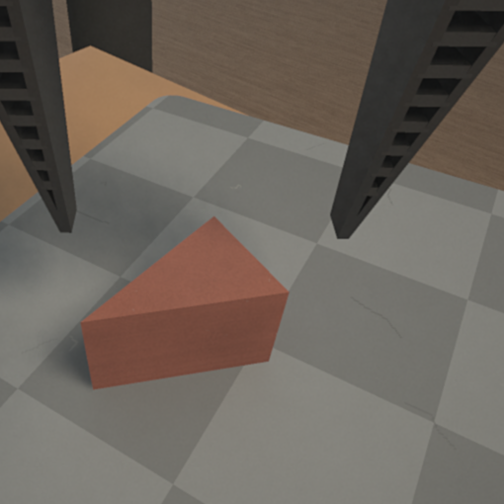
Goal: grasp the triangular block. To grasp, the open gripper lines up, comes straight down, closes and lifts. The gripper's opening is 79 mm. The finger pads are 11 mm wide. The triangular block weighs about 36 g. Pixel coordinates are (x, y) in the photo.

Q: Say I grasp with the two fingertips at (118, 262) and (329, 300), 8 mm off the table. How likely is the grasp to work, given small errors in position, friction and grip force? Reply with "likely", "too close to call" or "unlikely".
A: too close to call
